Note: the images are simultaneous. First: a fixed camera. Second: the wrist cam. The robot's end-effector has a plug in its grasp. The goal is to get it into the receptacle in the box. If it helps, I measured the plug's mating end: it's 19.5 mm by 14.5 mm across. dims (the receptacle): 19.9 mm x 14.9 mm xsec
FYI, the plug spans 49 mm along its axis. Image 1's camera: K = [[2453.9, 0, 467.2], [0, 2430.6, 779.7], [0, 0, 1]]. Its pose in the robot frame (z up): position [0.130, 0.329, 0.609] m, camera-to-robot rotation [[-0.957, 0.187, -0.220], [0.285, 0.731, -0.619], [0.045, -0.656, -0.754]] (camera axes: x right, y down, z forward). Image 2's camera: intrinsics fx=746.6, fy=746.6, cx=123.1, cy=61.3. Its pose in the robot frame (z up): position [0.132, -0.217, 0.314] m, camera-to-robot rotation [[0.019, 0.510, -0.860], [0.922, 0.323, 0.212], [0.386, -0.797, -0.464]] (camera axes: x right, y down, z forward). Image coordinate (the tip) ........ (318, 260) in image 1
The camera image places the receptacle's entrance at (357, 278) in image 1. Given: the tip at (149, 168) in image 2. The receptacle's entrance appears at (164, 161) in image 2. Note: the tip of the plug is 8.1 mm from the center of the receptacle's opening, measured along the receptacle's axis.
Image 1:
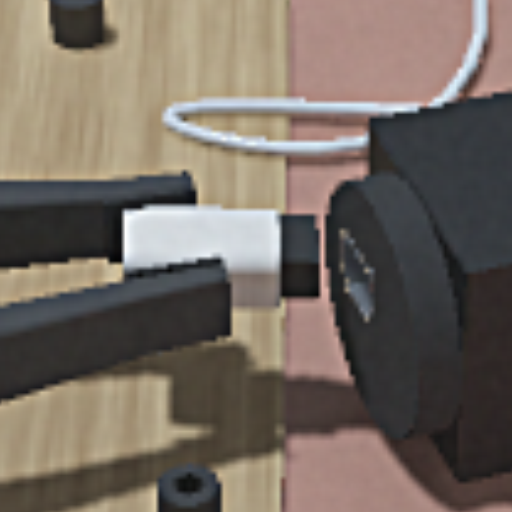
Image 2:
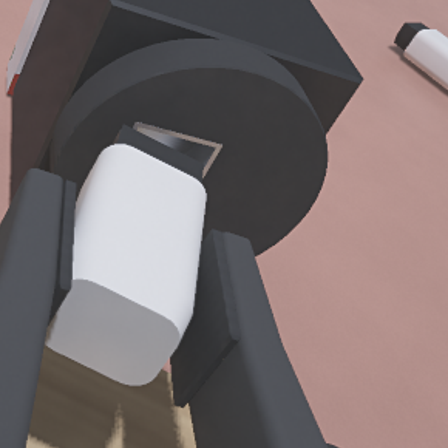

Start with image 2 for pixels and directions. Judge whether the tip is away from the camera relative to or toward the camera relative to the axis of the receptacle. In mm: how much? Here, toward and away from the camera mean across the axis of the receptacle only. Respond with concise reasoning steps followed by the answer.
Image 2: tip at (149, 168), receptacle at (164, 161)
Image 1: tip at (318, 260), receptacle at (357, 278)
Let g be the gap along the axis, d the offset away from image 2's camera, and s the offset to the right in image 2
s ≈ -3.7 mm
In image 2 it looks 0.7 mm out along the axis: 0.66 g + 0.75 d + 0.01 s = 0.7
In image 1 it looks 8.6 mm out along the axis: 0.96 g + 0.03 d - 0.29 s = 8.6
Solving: g = 8.0 mm, d = -6.1 mm
=> toward, 6.1 mm
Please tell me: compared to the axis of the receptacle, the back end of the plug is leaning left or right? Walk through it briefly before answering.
Tip at (149, 168)
30 mm back along its center line: (127, 256)
If it were straight, that would be at (172, 274)
The difference has a component of 39.6 px left
At about 5.41 px/mm, that's 39.6 / 5.41 = 7.3 mm
Its back end leans asin(7.3 / 30) = 14° that way, so its tip points right
=> left
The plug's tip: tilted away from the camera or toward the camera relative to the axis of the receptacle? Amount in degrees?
away, 11°
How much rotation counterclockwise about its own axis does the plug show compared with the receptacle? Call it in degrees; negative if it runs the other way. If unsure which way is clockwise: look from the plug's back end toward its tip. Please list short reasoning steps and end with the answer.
Across its tip, its midline runs from (109, 148) to (188, 187)
Matched to the receptacle, that would run from (109, 149) to (189, 186)
So it's rolled about 2° clockwise
=> -2
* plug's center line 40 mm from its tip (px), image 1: (161, 259)
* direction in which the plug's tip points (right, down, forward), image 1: [0.99, -0.01, 0.10]
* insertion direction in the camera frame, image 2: [-0.11, -0.54, 0.83]
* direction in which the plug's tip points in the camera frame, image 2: [0.17, -0.41, 0.90]
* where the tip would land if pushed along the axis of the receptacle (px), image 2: (144, 145)
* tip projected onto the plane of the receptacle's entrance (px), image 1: (348, 253)
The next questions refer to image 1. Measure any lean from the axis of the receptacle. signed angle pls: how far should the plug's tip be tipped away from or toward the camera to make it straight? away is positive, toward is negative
+13°
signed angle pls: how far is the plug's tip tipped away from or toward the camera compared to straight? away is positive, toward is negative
-13°
